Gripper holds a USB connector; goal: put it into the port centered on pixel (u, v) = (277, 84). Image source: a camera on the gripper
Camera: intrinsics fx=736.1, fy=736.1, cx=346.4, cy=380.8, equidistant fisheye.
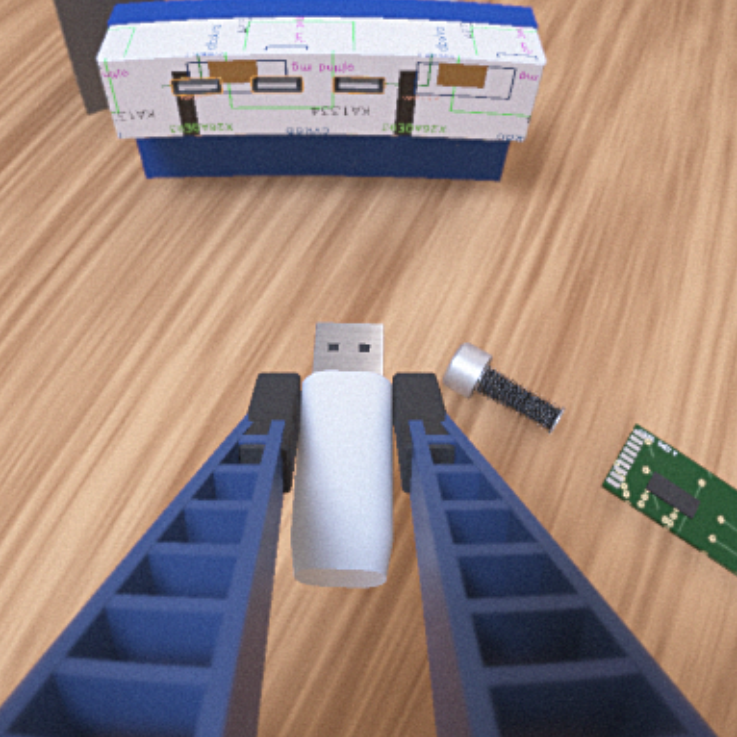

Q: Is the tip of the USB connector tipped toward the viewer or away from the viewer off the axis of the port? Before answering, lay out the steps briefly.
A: If it were straight, the USB connector would be seen about 57° from end-on
It's seen about 51° from end-on
Its rear end leans 57 - 51 = 6° toward the viewer, so its tip points away from the viewer
Final answer: away

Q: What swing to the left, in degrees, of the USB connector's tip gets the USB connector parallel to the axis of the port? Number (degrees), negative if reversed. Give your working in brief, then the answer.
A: Tip at (349, 330)
30 mm back along its center line: (343, 480)
If it were straight, that would be at (350, 489)
The difference has a component of 7.7 px to the left
At about 6.36 px/mm, that's 7.7 / 6.36 = 1.2 mm
Its rear end leans asin(1.2 / 30) = 2° that way, so its tip points to the right
Final answer: 2

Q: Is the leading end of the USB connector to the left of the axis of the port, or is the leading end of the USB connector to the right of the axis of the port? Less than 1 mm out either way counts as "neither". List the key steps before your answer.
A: Tip at (349, 330), port at (277, 84)
Gap along the axis ≈ 75.1 mm
Pushed straight in, it lands at (349, 72)
Its miss has a component of 71.3 px to the right
Scale that way ≈ 4.1 px/mm
Offset = 71.3 / 4.1 = 17.4 mm
Final answer: right

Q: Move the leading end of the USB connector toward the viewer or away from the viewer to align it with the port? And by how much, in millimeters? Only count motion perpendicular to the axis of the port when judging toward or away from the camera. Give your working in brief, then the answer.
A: Tip at (349, 330), port at (277, 84)
Gap along the axis ≈ 75.1 mm
Pushed straight in, it lands at (349, 72)
Its miss has a component of 15.6 px toward the viewer
Scale that way ≈ 3.18 px/mm
Offset = 15.6 / 3.18 = 4.9 mm
Final answer: 4.9 mm away
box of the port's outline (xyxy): [251, 76, 302, 92]
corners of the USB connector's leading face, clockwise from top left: (315, 321), (384, 323), (382, 339), (316, 337)
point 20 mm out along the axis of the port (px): (271, 137)
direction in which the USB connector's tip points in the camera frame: [0.03, -0.82, 0.58]
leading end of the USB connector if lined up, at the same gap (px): (253, 341)
